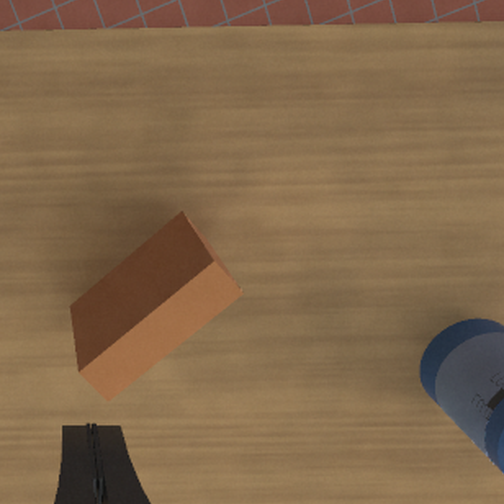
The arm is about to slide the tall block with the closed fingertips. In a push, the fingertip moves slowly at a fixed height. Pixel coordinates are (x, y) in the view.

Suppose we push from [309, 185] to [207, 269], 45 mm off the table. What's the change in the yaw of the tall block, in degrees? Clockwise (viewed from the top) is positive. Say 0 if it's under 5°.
0

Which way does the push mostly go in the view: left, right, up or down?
left
